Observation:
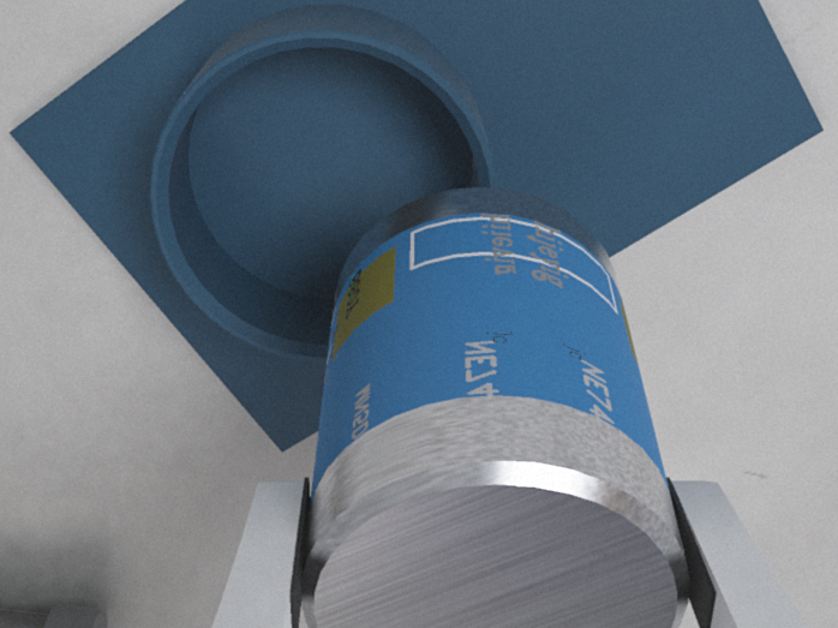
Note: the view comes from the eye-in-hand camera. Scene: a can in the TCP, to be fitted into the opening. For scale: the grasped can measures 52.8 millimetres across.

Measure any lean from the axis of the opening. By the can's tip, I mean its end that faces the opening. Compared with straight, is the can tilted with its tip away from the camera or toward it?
It's tilted with its tip toward the camera.
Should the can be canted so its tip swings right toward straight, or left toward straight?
Left
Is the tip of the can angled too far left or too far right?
Too far right
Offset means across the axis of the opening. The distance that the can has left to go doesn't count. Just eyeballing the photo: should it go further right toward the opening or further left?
It should go further left.
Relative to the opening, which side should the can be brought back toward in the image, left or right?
Left
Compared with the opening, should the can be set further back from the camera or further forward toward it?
Further forward
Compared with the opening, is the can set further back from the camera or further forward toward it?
Further back
